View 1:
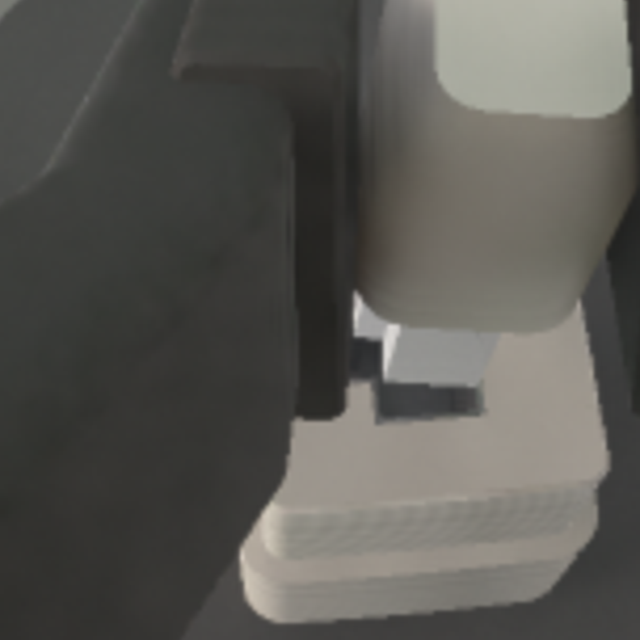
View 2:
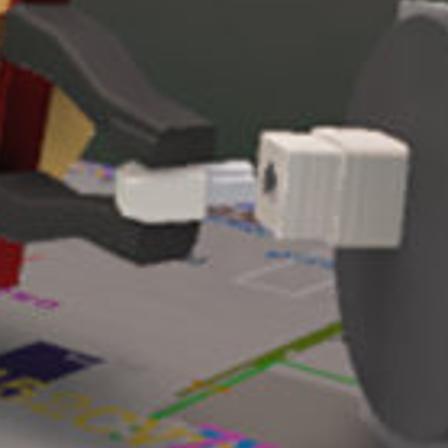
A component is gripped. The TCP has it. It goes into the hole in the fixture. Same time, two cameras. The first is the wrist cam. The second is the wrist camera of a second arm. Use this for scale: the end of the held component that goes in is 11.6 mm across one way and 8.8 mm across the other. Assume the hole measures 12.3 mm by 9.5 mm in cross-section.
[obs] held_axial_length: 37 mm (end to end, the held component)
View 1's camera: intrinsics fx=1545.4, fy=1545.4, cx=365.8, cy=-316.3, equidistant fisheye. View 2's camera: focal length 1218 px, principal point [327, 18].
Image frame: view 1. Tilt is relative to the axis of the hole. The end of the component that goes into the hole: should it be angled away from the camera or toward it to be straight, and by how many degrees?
Away from the camera, 5°
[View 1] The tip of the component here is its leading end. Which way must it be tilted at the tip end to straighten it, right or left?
right
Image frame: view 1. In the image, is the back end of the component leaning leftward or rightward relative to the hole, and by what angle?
Rightward, 3°
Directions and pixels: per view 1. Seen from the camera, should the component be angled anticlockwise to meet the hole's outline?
Yes
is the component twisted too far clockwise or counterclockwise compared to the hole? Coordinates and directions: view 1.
clockwise
